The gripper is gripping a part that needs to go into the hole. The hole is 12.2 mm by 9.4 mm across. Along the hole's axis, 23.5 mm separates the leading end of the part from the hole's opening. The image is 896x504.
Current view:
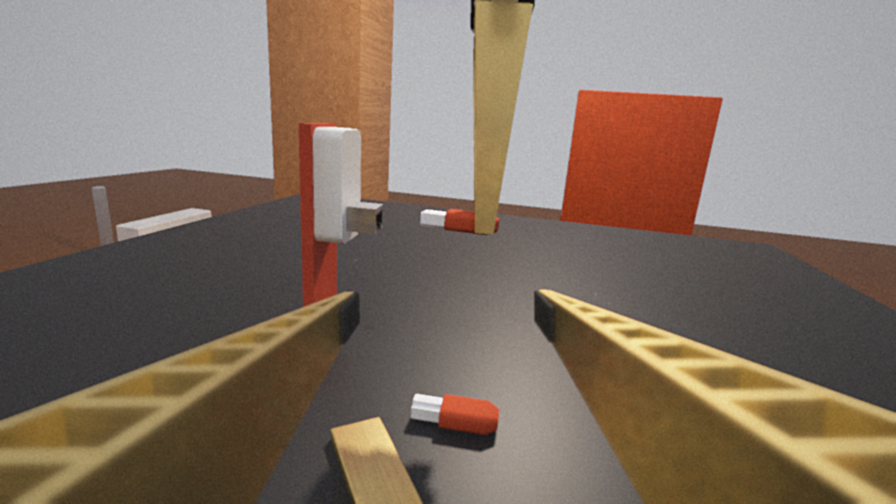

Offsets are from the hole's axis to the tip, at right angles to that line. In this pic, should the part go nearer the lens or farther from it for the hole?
Nearer

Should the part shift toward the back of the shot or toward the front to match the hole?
Toward the front

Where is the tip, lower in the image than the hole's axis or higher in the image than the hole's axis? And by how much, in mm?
4 mm higher

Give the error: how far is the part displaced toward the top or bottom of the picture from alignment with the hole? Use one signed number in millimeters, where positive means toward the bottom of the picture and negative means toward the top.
-4 mm

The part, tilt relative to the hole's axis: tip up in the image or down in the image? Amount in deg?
1.4° up

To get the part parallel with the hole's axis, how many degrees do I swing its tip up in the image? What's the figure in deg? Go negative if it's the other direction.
-1.4

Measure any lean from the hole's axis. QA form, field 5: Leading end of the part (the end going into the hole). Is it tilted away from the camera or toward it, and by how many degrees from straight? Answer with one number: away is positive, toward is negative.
5.1°
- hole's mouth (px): (379, 218)
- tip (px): (423, 216)
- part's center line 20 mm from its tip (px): (455, 220)
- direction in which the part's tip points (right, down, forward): [-0.97, -0.13, 0.19]
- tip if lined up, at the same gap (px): (418, 222)
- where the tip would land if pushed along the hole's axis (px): (385, 212)
